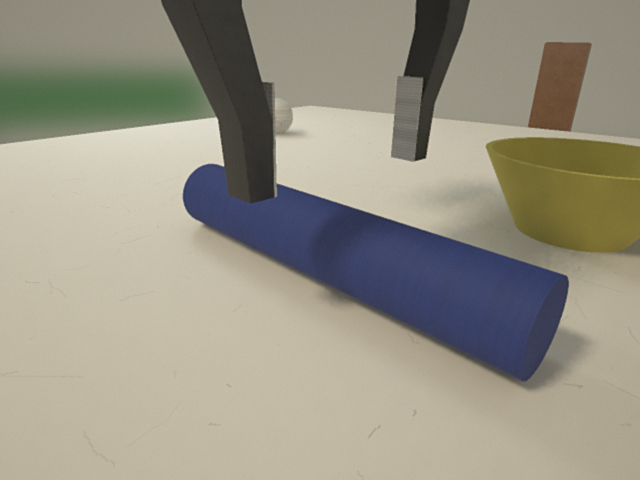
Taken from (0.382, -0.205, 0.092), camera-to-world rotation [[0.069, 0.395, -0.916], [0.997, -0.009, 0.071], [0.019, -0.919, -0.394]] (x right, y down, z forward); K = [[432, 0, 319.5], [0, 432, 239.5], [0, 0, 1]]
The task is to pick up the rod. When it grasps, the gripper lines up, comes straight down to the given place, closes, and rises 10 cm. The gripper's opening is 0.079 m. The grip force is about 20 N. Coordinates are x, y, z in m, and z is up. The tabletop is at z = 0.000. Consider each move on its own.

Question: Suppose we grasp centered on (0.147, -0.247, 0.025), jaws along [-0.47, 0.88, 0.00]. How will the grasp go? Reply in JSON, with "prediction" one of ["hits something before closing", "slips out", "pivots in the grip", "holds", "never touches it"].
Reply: {"prediction": "slips out"}

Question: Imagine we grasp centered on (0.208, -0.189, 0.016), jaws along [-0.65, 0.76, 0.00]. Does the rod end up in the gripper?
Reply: Yes

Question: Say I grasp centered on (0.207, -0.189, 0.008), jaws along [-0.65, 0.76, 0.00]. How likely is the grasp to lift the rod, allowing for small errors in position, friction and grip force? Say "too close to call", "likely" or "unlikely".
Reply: likely

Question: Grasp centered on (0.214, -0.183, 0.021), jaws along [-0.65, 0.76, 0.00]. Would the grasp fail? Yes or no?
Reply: No

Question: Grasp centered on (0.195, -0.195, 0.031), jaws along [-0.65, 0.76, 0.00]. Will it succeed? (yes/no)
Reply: no

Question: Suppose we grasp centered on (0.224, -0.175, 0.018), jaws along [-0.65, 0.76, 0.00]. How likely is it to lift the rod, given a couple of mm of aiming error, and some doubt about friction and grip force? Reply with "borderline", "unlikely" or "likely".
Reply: likely
